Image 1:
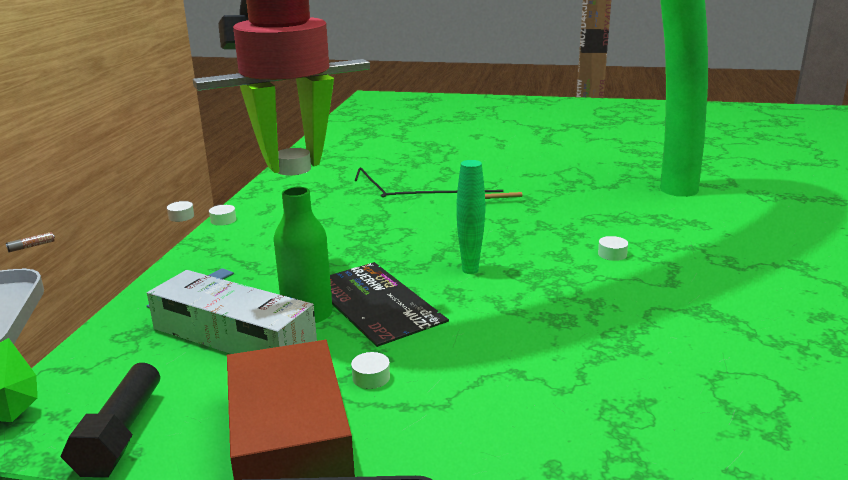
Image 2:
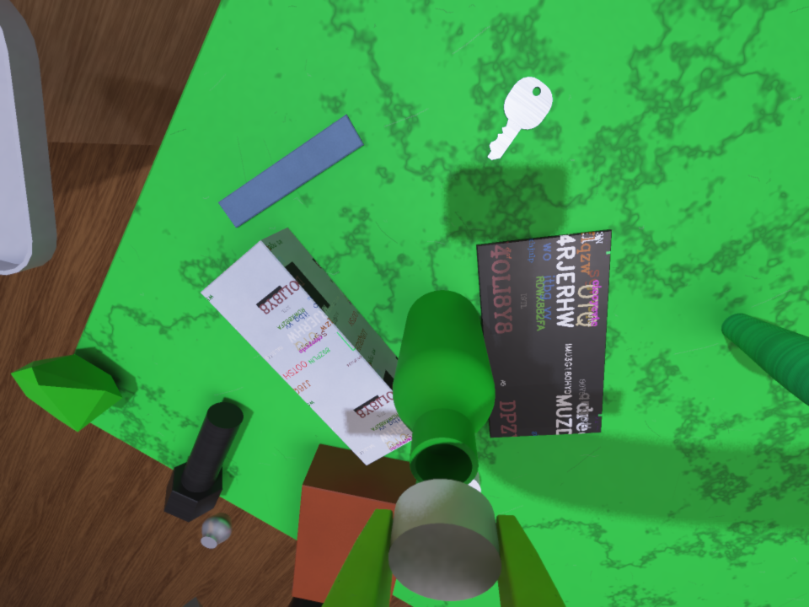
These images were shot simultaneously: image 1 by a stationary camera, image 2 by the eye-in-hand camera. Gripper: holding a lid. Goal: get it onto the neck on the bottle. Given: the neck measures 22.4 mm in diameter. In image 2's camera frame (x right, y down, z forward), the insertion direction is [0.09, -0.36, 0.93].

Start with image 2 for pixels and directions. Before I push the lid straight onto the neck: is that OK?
Yes. It's lined up and straight, so slide it straight on.
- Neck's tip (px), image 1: (295, 191)
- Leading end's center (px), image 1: (293, 169)
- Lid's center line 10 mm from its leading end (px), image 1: (292, 157)
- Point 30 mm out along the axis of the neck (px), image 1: (292, 155)
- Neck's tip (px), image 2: (443, 466)
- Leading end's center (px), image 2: (444, 516)
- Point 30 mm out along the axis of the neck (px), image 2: (444, 556)
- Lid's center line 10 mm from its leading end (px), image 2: (444, 550)
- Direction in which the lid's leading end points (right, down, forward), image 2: [0.10, -0.36, 0.93]
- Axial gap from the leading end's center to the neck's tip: 18 mm
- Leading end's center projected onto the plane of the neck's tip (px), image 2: (443, 466)
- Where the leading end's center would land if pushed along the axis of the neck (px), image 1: (295, 191)

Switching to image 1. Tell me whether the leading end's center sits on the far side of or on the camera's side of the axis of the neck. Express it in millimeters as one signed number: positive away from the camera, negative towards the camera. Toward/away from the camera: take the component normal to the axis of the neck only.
0
